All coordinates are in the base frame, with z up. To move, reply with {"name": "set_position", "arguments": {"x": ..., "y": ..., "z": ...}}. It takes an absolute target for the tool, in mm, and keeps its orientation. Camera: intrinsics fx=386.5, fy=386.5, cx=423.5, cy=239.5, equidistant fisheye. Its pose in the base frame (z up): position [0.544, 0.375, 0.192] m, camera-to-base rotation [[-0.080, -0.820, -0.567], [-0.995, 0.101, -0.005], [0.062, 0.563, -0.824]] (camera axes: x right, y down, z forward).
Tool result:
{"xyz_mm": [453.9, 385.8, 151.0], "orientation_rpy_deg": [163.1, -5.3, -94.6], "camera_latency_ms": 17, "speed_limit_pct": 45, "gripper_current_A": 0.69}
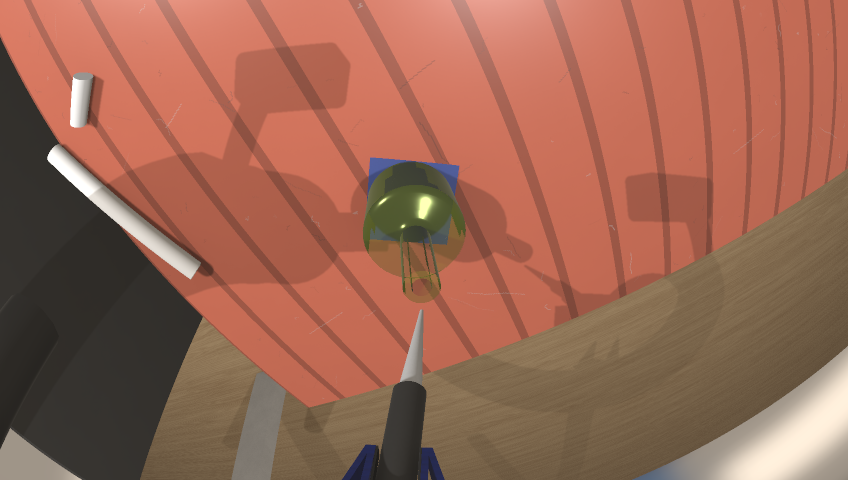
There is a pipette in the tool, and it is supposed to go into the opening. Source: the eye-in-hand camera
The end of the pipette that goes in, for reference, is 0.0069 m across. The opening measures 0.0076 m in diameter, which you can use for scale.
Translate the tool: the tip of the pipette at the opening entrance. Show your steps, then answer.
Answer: Now at [453.9, 385.8, 151.0]
Move by [7.0, -0.9, -4.9]
x: 453.9 + 7.0 = 460.9
y: 385.8 - 0.9 = 384.9
z: 151.0 - 4.9 = 146.1
So: {"name": "set_position", "arguments": {"x": 460.9, "y": 384.9, "z": 146.1}}
